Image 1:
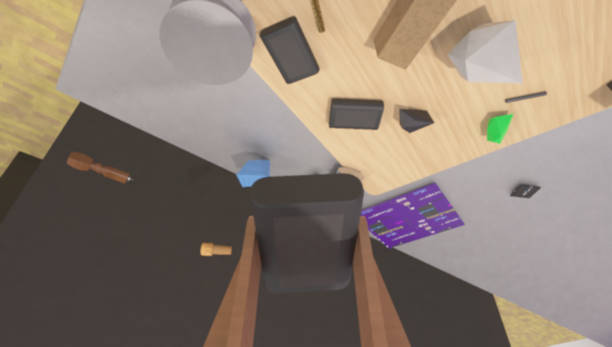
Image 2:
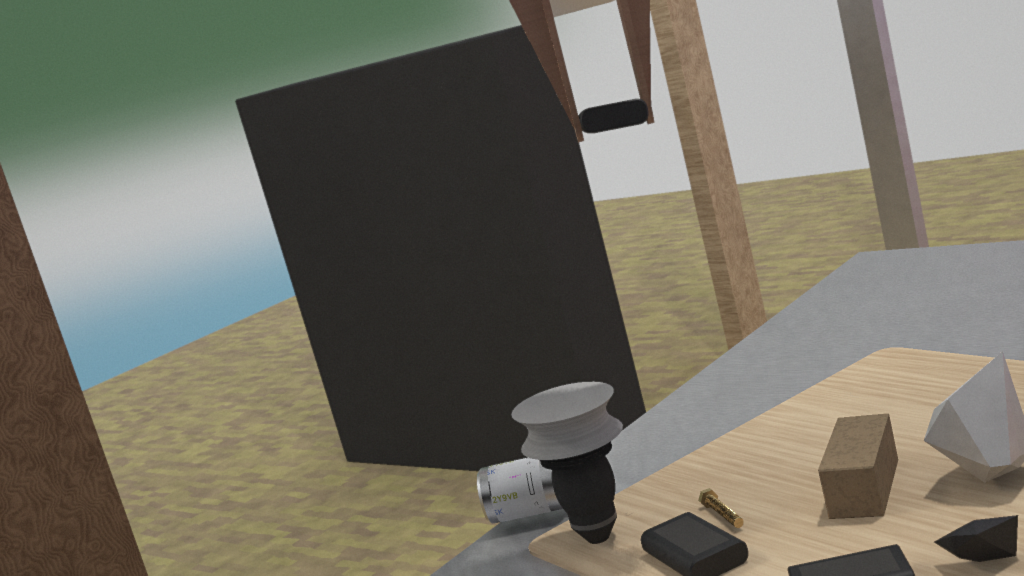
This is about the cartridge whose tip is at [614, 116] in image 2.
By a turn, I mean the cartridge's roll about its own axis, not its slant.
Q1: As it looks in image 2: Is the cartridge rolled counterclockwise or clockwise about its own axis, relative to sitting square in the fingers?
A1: clockwise
